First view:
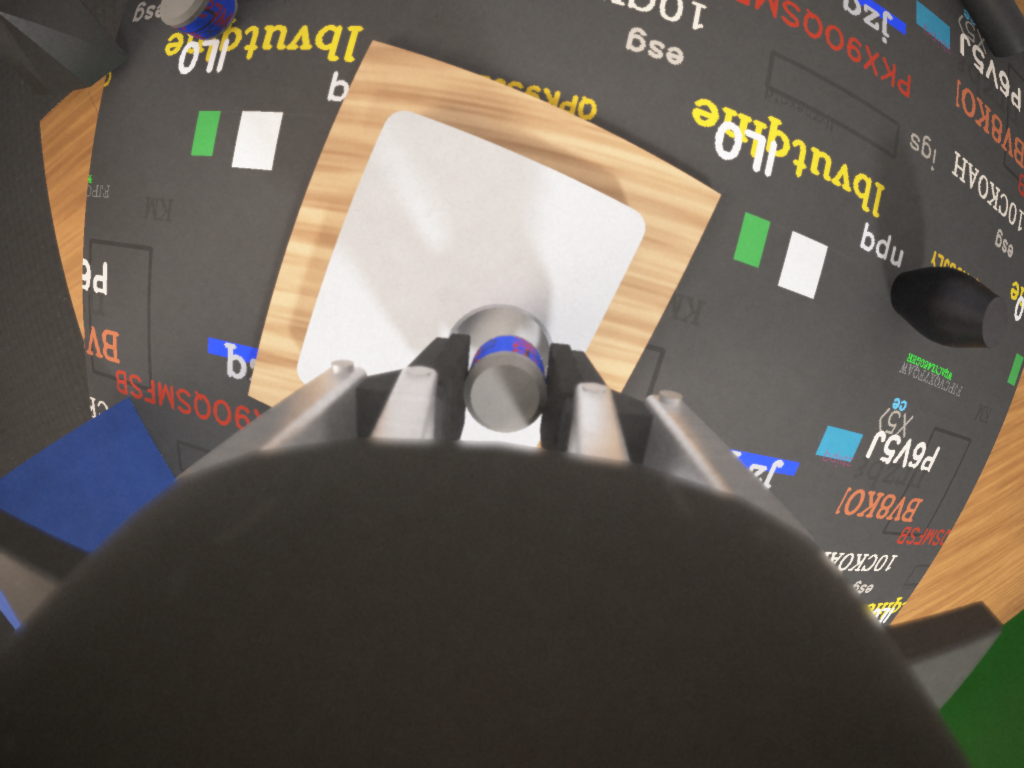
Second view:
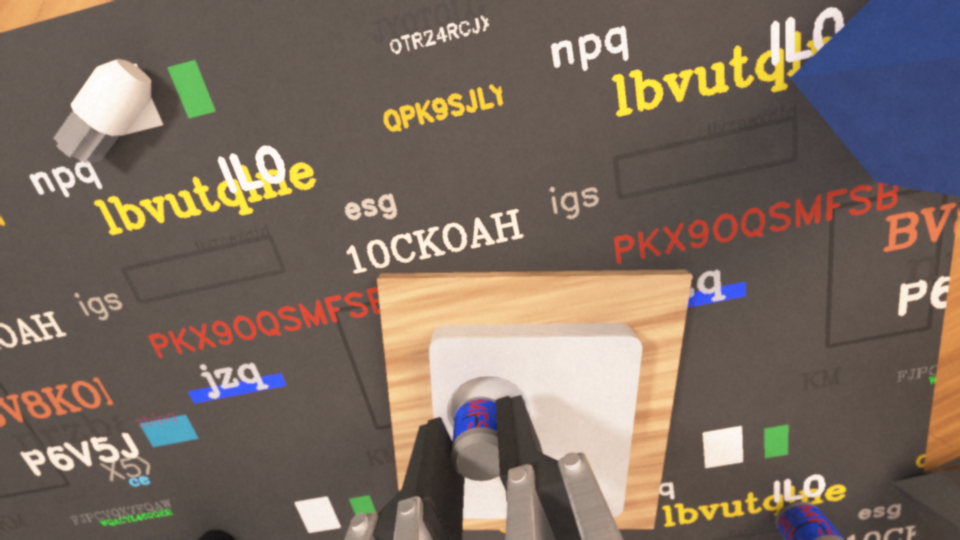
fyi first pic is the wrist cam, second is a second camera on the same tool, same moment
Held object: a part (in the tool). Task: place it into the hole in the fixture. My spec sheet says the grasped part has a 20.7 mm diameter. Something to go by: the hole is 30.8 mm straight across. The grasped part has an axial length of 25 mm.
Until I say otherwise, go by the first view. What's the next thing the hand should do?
It's lined up and straight, so push it straight in.
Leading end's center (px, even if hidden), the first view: (507,367)
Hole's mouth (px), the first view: (499,359)
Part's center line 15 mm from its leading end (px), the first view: (506,384)
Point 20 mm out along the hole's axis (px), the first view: (496,381)
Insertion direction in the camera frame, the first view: [0.01, -0.33, 0.94]
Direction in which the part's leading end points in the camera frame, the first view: [0.02, -0.33, 0.94]
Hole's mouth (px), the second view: (488,411)
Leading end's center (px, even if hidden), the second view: (480,415)
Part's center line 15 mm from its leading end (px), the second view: (480,442)
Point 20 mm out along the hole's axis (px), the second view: (488,447)
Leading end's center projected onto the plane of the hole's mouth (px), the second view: (480,411)
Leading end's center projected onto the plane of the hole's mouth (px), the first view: (507,364)
